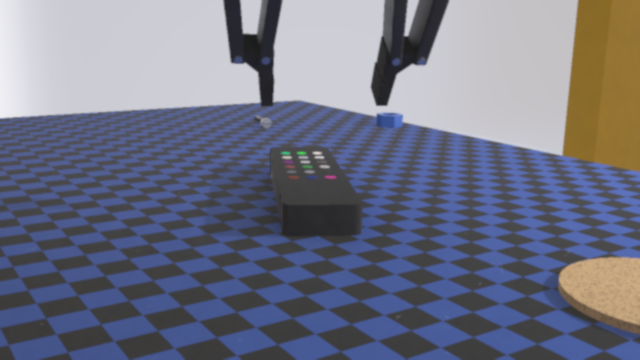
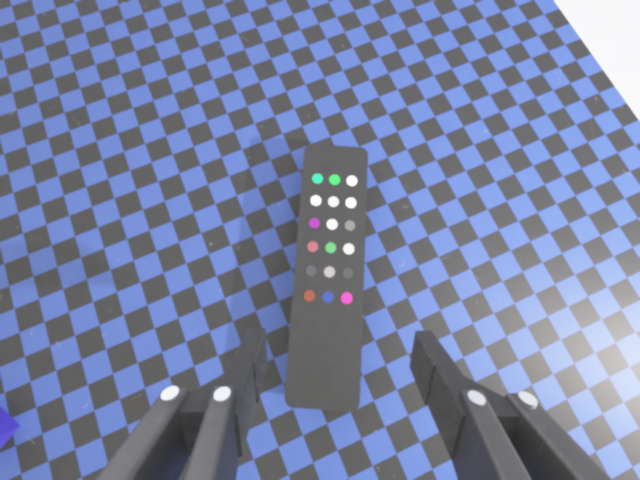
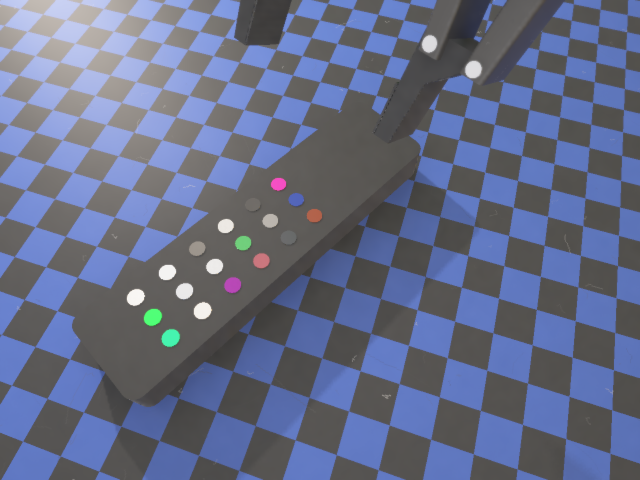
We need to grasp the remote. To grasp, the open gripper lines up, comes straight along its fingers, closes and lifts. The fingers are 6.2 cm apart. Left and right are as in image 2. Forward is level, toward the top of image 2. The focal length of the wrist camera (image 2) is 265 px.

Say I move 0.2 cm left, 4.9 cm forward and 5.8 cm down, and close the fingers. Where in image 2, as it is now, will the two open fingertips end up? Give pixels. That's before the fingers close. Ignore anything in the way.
[282, 251] and [374, 253]

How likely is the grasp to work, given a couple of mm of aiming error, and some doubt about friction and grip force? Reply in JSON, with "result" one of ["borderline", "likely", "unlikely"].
{"result": "likely"}

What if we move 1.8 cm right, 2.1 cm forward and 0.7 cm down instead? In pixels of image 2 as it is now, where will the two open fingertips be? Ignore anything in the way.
[310, 295] and [443, 297]

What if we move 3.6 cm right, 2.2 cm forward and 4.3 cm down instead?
[341, 293] and [444, 294]

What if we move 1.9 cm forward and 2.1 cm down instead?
[275, 298] and [395, 300]

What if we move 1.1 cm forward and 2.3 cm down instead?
[275, 314] and [395, 316]
